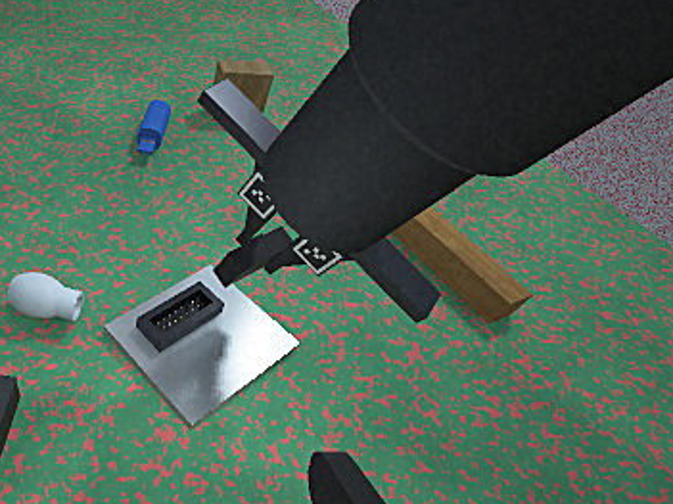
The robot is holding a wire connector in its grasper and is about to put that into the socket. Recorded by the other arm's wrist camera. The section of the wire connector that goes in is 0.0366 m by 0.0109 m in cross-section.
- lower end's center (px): [243, 265]
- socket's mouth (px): [181, 310]
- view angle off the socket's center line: 39 degrees
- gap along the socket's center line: 31 mm
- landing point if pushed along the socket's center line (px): [230, 303]

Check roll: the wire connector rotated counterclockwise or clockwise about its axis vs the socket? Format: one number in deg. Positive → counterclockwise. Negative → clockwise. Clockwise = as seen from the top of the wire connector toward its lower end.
-2

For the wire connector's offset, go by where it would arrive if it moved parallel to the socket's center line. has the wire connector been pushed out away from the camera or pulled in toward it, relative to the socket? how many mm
pushed out away from the camera, 14 mm

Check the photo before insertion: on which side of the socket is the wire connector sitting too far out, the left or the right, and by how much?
The right, 25 mm

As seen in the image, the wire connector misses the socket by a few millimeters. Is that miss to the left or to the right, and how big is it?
To the right, 25 mm

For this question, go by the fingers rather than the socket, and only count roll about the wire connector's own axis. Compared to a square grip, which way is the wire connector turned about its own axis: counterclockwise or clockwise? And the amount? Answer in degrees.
clockwise, 12 degrees

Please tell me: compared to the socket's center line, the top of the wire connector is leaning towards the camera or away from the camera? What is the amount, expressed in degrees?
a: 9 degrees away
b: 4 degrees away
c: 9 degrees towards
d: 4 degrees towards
c

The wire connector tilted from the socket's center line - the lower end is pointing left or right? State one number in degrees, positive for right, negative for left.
-18

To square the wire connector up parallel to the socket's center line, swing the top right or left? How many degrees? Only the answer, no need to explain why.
left, 18 degrees
